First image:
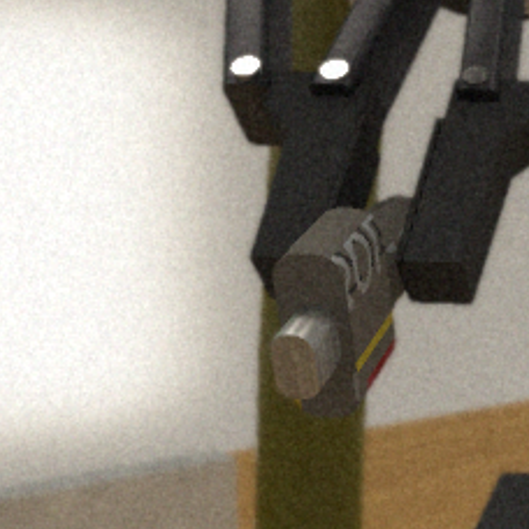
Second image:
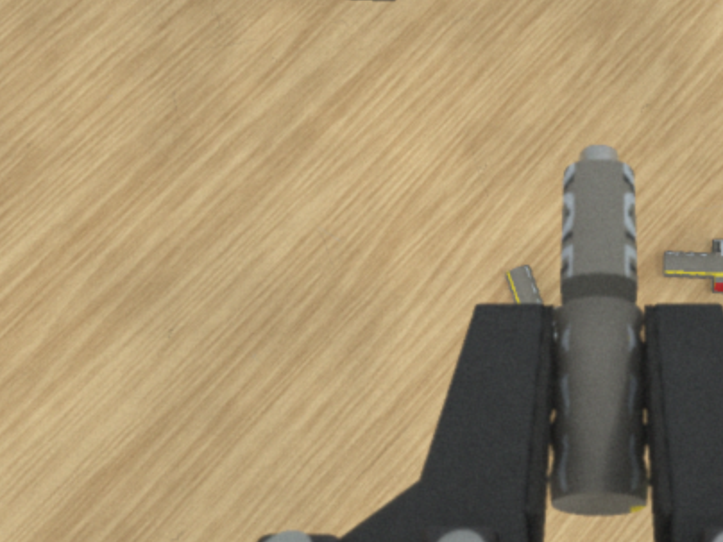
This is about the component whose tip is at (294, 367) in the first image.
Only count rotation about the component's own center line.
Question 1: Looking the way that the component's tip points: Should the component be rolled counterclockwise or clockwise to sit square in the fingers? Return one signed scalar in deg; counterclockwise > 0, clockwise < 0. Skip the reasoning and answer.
0
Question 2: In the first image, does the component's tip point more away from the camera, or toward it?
Toward
